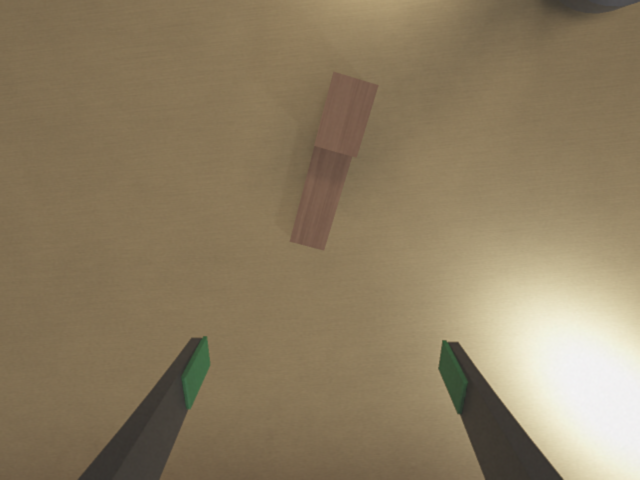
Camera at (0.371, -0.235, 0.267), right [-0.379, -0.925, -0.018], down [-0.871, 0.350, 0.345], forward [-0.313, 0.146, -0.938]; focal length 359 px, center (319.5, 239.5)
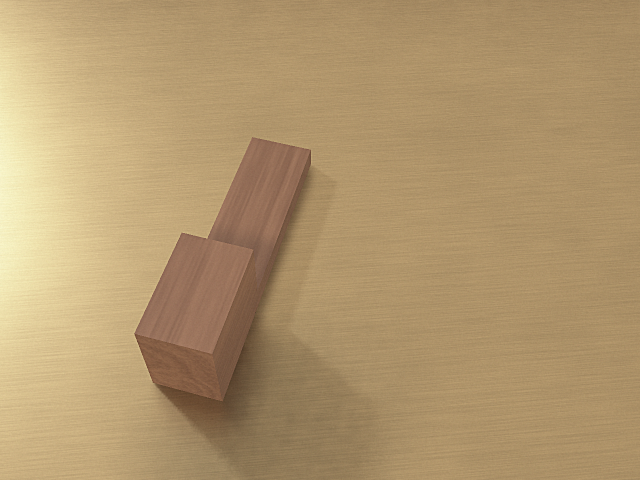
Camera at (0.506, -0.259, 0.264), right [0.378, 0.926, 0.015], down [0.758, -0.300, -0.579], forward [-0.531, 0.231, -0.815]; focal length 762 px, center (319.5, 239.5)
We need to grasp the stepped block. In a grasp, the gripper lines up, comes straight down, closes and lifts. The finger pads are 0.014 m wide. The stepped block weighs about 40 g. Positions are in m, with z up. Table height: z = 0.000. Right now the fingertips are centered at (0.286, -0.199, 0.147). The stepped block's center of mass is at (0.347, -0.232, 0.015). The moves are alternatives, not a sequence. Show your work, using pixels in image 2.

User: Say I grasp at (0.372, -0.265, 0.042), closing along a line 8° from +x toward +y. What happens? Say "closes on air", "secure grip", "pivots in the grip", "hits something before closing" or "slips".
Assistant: Open fingertips: (91, 228) and (201, 445)
Their height above the table: 0.042 m
Way in: clear.
Between the pads: nothing. They close 0.004 m short of it.
Answer: closes on air

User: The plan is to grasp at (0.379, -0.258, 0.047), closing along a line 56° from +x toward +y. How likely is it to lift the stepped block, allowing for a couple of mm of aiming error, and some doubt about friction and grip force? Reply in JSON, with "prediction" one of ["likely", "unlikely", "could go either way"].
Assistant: Open fingertips: (29, 304) and (306, 359)
Their height above the table: 0.047 m
Way in: clear.
Between the pads: nothing. They close 0.009 m short of it.
Answer: {"prediction": "unlikely"}
